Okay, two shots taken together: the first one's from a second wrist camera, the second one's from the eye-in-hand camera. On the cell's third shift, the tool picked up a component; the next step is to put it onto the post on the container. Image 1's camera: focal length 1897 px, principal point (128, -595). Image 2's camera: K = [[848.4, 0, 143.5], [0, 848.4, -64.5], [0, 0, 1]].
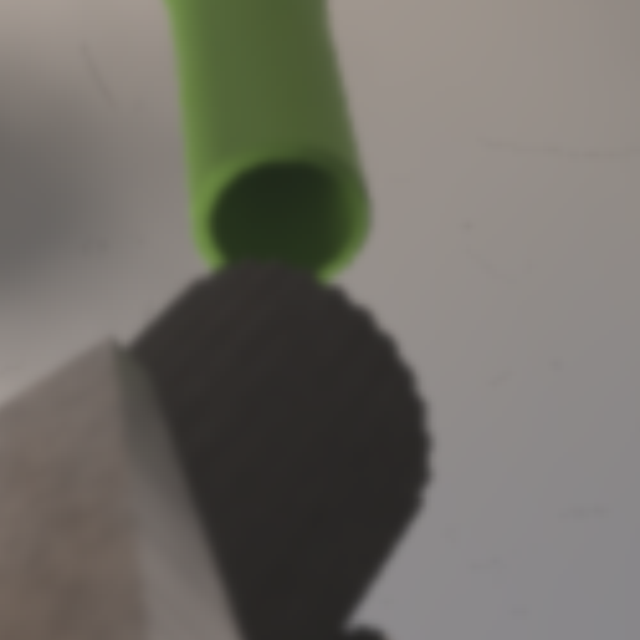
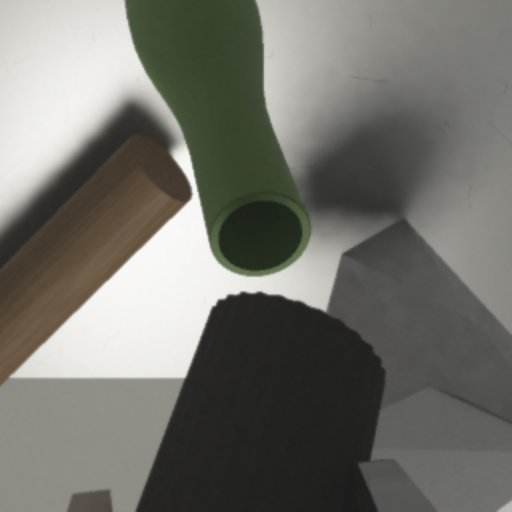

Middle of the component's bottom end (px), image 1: (288, 411)
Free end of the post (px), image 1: (282, 221)
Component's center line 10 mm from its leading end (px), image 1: (204, 514)
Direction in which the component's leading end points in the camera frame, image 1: [0.48, -0.03, 0.88]
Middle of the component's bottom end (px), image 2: (294, 348)
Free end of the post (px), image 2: (260, 236)
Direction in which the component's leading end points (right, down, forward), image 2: [0.39, -0.58, 0.72]
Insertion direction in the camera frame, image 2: [-0.08, -0.33, 0.94]
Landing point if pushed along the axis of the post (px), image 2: (263, 248)
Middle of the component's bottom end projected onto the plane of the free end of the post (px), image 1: (264, 238)

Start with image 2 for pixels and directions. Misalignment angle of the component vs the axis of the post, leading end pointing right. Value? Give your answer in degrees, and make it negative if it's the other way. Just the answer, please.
+32

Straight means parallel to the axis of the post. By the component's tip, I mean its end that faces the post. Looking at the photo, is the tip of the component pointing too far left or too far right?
It's pointing too far right.

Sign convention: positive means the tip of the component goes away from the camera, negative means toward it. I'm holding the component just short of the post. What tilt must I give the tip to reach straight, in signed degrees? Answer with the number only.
11

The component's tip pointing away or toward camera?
toward

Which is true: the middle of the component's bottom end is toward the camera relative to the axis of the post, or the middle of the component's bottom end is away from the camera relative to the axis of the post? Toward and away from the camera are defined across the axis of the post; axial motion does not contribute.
Away

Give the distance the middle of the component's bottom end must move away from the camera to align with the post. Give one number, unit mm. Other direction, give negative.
-1.6

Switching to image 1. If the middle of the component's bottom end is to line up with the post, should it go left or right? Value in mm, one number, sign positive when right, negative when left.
+1.2

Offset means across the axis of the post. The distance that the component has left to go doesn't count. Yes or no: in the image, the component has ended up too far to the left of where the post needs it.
Yes

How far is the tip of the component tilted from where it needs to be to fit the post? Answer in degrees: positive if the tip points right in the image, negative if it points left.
+28°

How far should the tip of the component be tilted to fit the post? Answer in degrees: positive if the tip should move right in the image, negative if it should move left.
-28°
